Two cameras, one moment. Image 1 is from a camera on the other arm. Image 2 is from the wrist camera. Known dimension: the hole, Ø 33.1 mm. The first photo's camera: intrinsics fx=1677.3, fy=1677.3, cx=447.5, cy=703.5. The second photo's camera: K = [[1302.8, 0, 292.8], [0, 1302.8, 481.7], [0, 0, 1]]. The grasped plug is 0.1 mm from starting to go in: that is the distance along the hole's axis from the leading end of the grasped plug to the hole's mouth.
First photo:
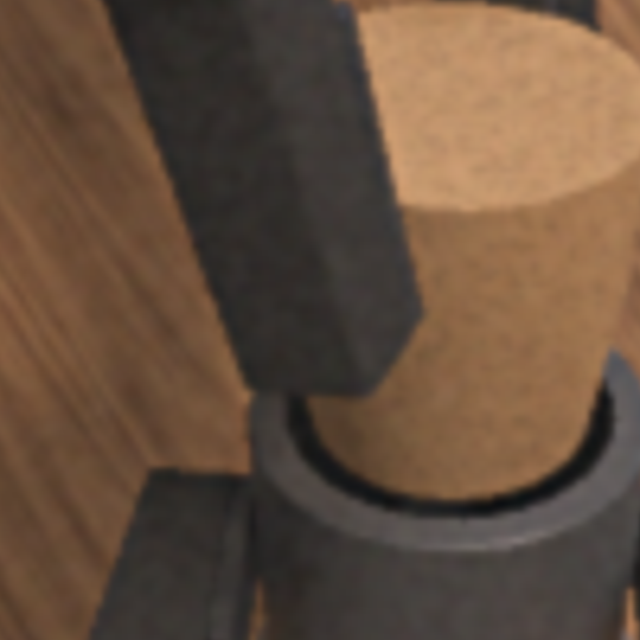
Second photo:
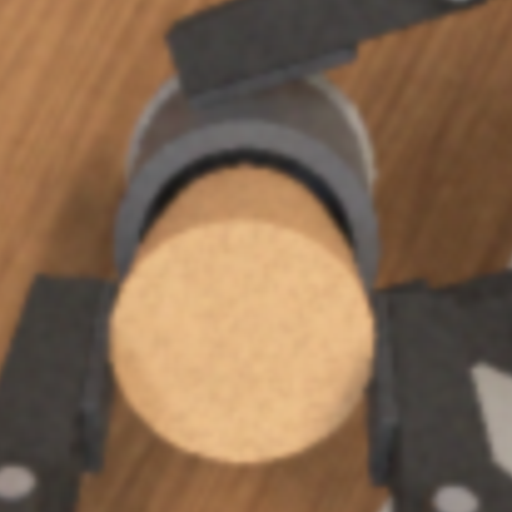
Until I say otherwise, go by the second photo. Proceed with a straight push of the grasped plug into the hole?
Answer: Yes. It's lined up and straight, so push it straight in.
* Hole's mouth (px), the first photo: (450, 408)
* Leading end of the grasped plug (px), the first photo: (450, 407)
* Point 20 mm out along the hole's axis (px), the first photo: (454, 233)
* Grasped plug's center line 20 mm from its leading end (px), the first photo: (454, 231)
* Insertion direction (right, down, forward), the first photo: [-0.02, 0.66, 0.75]
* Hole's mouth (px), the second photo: (246, 254)
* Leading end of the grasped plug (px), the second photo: (246, 255)
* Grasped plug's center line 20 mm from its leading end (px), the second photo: (244, 307)
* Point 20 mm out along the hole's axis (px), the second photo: (244, 307)
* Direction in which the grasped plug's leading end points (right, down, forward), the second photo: [-0.01, -0.52, 0.86]
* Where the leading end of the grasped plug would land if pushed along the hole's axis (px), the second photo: (246, 254)
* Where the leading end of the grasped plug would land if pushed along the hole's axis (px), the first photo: (450, 408)
